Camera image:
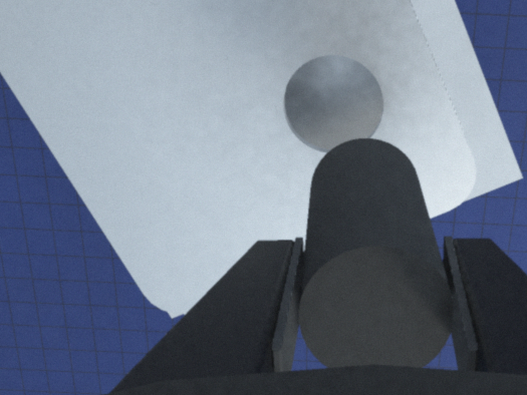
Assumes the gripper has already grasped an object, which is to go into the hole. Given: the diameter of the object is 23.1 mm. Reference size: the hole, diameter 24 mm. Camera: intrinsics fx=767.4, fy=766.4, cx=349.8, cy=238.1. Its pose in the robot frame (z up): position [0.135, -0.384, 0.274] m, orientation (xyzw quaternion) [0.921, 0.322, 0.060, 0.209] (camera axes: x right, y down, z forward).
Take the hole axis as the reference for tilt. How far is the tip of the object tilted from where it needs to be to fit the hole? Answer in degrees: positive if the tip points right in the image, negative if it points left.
-2°
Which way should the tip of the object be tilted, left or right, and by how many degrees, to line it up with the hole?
Right, 2 degrees
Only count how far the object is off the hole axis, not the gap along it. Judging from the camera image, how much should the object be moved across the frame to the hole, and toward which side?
9 mm toward the left
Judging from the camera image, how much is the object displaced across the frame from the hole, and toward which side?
9 mm toward the right
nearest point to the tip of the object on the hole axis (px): [327, 142]
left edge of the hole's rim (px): [283, 101]
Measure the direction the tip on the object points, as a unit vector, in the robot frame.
[-0.02, -0.04, -1.00]
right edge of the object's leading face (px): [419, 194]
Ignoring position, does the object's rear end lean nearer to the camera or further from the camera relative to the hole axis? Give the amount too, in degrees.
nearer, 1°
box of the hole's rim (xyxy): [283, 55, 383, 153]
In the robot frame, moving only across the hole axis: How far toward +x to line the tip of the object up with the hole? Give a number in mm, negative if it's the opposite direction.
-13
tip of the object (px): [365, 190]
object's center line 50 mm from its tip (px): [375, 306]
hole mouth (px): [333, 105]
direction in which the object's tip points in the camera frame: [-0.01, -0.41, 0.91]
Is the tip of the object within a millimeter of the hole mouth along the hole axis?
no
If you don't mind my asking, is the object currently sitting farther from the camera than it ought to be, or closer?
farther
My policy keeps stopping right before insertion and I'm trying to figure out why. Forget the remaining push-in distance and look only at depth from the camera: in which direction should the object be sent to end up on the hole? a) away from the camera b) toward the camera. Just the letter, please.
b
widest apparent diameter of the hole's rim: 100 px
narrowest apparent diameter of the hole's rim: 97 px
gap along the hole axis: 28 mm
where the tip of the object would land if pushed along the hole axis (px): [365, 148]
